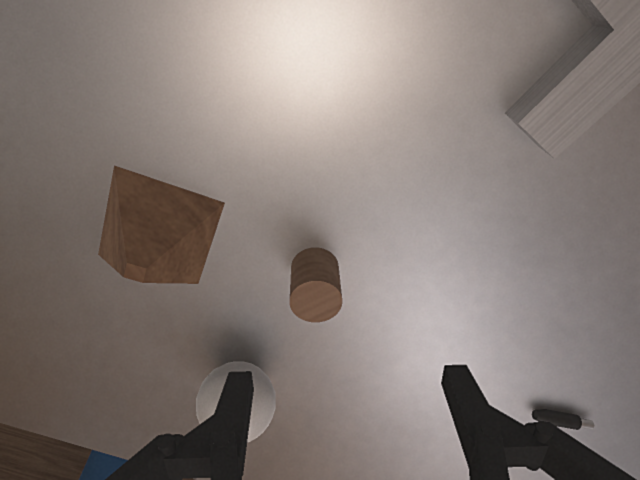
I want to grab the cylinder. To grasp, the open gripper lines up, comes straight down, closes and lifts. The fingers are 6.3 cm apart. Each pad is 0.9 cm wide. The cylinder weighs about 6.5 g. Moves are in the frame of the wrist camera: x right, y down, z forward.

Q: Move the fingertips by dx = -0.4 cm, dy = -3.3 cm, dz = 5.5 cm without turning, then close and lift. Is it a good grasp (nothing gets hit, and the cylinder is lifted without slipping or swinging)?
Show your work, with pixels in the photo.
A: Open fingertips: (262, 270) and (400, 266)
Their height above the table: 0.9 cm
Way in: clear.
The fingers overlap it by 1.7 cm from their tips.
Width at the pads: 2.2 cm
Once gripped, the pads press on it about 10° from head-on.
Weight: about 6.5 g
Center of mass: (315, 284), 0.6 cm horizontally from the middle of where it's gripped
The pads can hold that.
Answer: Yes
